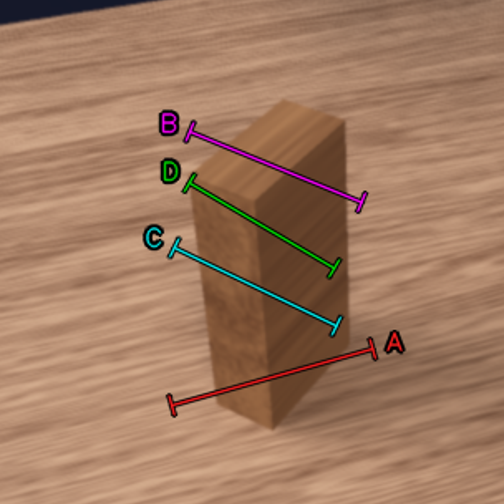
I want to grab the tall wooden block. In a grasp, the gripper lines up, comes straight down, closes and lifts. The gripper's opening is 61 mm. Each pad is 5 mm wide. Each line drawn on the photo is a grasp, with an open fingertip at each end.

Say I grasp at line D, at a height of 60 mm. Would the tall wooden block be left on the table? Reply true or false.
false
